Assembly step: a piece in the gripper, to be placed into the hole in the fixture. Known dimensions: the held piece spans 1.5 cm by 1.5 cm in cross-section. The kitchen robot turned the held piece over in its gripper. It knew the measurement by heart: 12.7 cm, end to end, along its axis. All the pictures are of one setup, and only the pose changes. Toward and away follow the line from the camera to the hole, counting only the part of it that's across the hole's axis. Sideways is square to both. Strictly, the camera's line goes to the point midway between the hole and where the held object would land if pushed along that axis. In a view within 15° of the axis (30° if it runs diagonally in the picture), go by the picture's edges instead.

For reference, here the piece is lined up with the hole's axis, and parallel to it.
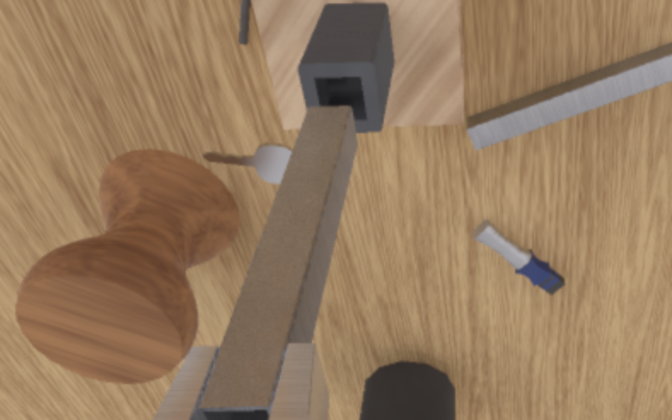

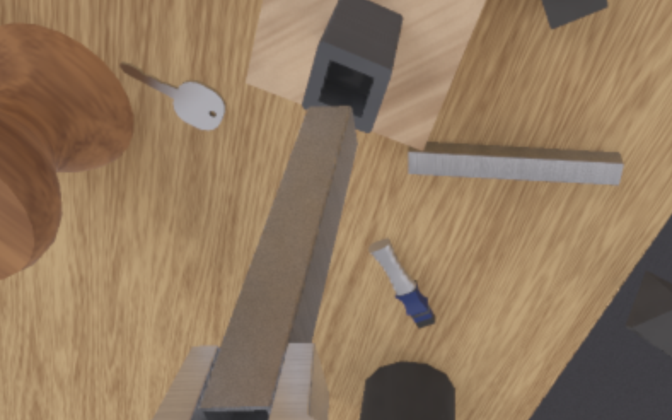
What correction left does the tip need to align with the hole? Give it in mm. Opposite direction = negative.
-0.3
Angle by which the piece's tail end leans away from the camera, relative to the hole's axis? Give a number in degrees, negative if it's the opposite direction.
2
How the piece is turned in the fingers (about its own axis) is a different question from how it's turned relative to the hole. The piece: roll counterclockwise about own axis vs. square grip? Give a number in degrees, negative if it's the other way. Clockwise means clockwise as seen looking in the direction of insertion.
0

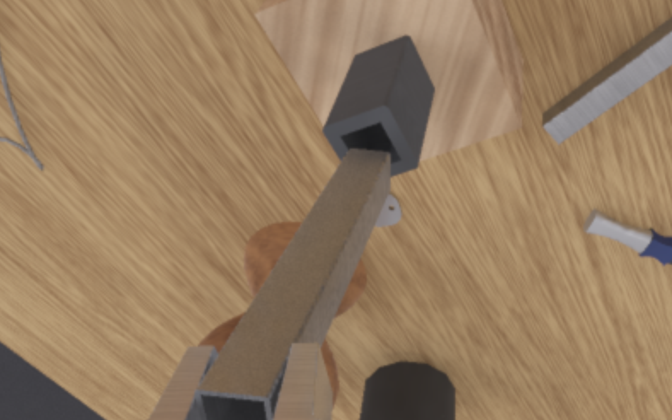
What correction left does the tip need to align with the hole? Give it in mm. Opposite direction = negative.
1.9
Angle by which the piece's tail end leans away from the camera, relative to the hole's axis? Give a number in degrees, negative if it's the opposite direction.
-9
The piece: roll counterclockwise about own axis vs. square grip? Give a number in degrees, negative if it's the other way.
-6

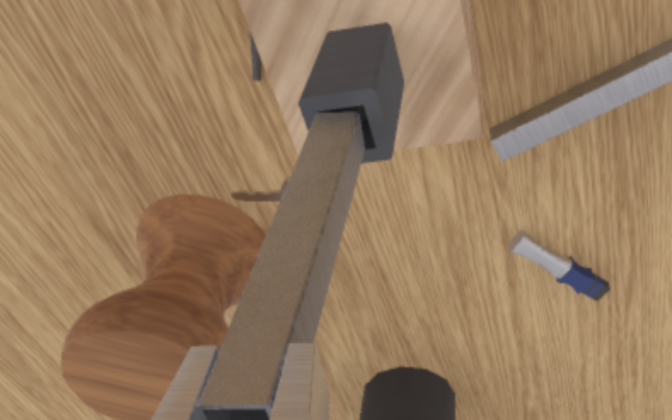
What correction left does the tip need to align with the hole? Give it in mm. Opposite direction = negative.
-1.8
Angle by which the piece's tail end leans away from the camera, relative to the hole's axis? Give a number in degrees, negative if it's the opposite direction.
-1
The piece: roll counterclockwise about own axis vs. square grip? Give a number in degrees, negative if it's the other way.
0

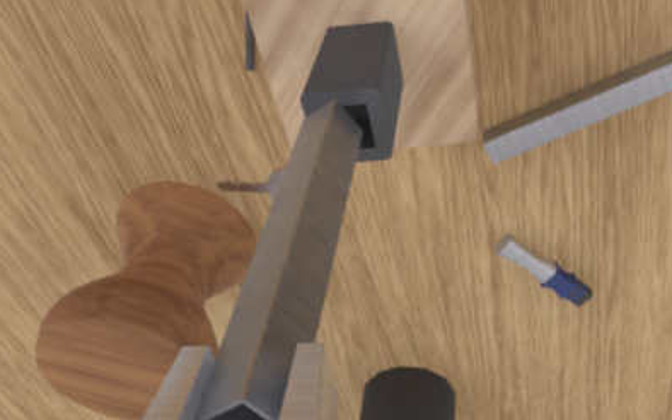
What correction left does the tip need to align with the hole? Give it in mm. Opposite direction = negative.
-4.8
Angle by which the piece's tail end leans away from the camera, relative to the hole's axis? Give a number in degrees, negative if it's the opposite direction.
0
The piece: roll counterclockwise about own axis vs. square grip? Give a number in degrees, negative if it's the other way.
31

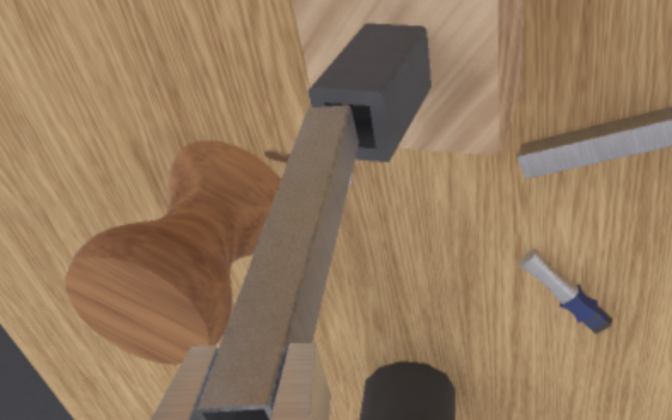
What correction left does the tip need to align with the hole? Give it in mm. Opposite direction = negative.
-4.5
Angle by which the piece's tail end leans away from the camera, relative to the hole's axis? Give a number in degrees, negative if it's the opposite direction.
-8
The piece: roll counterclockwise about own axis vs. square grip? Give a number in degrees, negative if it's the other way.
3

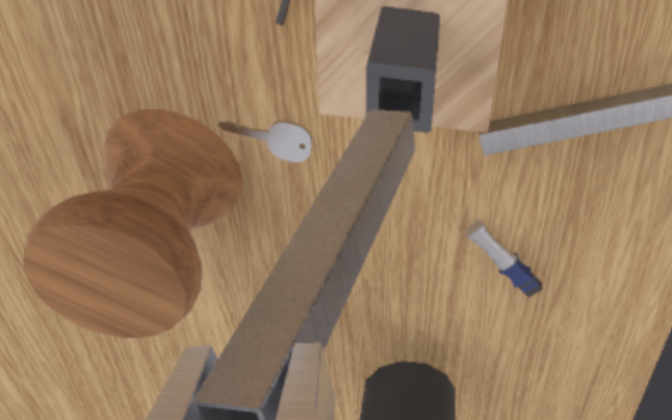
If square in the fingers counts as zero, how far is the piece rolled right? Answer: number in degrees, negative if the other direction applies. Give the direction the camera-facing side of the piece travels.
0

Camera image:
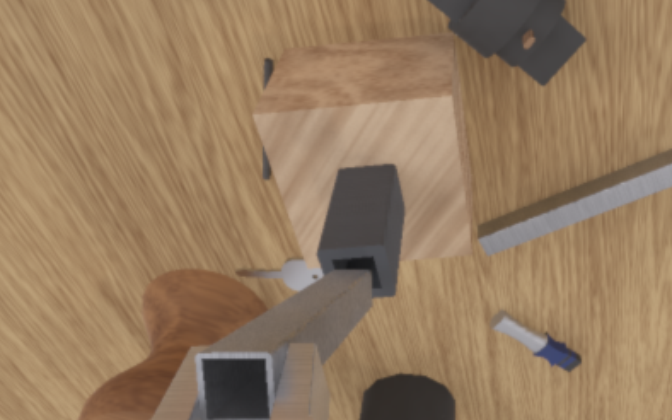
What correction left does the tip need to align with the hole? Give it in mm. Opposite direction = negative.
-0.8
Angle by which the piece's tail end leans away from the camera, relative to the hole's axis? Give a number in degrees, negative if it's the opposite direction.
-31
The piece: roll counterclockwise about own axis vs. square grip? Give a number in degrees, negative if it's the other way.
-2
